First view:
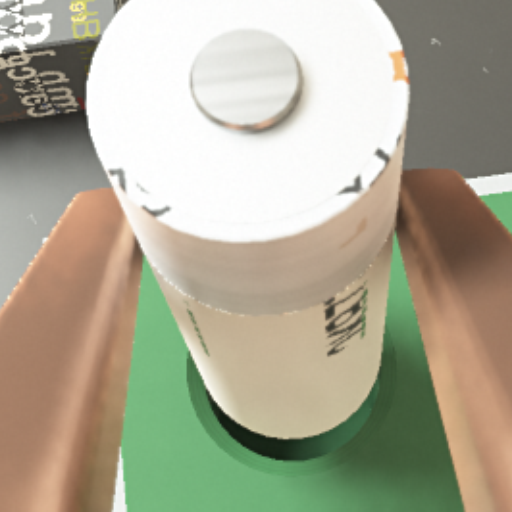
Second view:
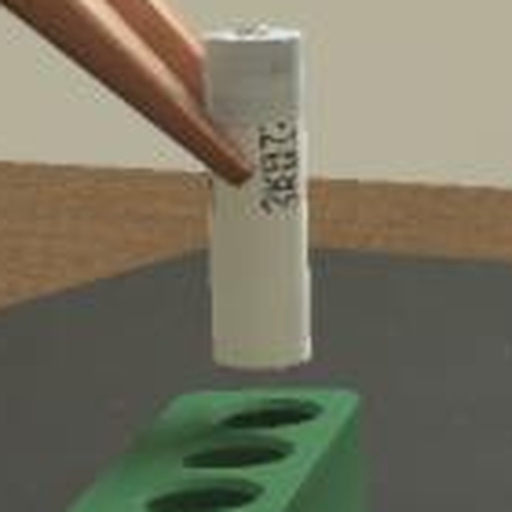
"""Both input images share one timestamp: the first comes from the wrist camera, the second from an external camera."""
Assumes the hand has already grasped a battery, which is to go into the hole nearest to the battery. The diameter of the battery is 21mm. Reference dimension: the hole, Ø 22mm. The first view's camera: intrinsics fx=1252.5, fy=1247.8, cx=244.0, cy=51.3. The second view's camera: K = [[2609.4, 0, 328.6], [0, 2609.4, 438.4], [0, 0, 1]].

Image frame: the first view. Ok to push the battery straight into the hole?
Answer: Yes. It's lined up and straight, so guide it straight in.
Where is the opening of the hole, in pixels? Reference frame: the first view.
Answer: [291, 366]
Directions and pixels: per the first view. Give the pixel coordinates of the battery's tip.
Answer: [289, 345]
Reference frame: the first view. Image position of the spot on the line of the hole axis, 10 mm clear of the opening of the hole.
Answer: [289, 349]
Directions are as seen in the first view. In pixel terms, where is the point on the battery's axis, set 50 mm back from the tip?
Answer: [264, 192]
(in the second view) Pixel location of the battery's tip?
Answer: [262, 359]
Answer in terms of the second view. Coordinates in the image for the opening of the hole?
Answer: [265, 413]
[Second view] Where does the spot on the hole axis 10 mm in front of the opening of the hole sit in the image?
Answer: [262, 368]
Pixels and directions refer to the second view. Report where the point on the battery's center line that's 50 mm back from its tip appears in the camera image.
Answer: [254, 128]
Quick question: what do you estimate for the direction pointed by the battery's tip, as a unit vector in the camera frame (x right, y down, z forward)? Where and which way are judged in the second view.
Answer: [0.02, 0.97, 0.24]
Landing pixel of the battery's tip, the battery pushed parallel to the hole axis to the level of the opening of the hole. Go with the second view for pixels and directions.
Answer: [265, 413]
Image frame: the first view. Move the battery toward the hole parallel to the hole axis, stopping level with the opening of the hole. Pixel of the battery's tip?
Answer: [291, 365]
